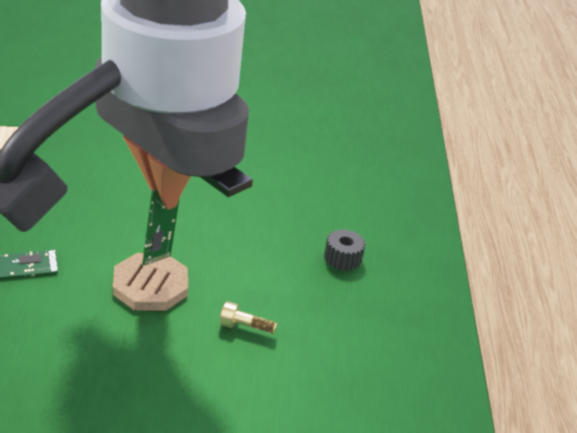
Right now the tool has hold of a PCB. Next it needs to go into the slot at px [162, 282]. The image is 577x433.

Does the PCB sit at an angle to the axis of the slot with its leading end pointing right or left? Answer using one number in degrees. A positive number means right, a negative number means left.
-5
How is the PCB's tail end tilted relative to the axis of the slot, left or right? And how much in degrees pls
right, 5 deg
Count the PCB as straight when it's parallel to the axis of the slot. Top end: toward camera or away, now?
away
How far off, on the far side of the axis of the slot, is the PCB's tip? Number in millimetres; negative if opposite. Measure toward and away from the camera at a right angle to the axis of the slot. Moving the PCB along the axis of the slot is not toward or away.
2
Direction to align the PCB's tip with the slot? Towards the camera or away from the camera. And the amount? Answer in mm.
towards, 2 mm
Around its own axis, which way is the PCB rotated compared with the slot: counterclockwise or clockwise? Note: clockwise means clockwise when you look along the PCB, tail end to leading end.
clockwise
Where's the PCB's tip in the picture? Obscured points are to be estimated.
[156, 261]
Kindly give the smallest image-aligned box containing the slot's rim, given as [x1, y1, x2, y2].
[153, 271, 171, 293]
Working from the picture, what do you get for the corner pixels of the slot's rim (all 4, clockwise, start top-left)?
[167, 271], [171, 272], [157, 293], [153, 292]
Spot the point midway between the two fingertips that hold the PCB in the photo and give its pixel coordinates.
[165, 203]
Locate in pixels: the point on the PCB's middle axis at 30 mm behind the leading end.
[162, 220]
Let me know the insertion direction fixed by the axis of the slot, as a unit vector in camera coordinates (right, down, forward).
[-0.12, 0.79, 0.60]
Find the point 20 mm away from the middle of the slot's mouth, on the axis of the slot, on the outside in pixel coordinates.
[163, 258]
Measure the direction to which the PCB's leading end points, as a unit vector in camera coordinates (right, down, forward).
[-0.19, 0.85, 0.49]
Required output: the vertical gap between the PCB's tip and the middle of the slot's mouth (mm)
16 mm
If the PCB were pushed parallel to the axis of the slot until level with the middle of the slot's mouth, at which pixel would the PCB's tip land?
[155, 280]
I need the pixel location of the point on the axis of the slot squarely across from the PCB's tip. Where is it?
[163, 263]
